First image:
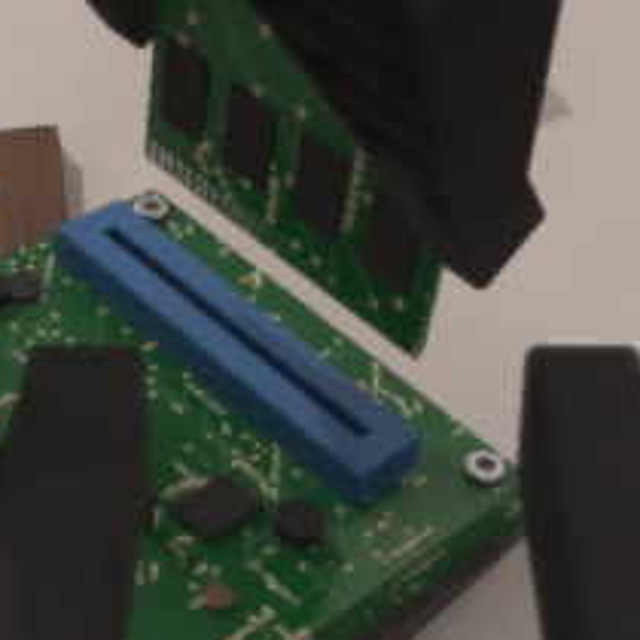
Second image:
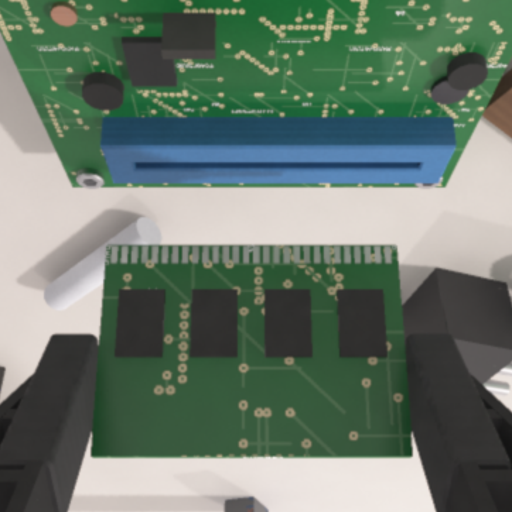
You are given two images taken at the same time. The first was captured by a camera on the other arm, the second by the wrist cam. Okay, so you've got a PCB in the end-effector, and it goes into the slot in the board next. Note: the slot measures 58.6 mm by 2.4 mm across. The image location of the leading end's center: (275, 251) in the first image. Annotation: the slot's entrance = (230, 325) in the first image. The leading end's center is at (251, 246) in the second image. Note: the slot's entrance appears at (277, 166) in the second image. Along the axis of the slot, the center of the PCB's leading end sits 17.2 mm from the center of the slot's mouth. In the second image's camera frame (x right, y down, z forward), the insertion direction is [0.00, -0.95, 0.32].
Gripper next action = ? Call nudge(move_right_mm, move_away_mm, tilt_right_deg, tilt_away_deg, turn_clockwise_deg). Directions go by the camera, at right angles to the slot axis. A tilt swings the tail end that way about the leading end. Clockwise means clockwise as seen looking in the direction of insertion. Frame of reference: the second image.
nudge(5.3, -1.8, 0, 0, 0)
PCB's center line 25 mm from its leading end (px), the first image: (297, 109)
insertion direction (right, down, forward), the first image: [-0.14, 0.73, 0.66]
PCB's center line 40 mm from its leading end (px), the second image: (251, 445)
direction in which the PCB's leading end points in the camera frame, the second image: [0.00, -0.95, 0.32]
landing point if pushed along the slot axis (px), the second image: (251, 171)
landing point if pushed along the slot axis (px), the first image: (262, 338)

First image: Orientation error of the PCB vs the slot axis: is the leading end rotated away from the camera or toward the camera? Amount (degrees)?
0°
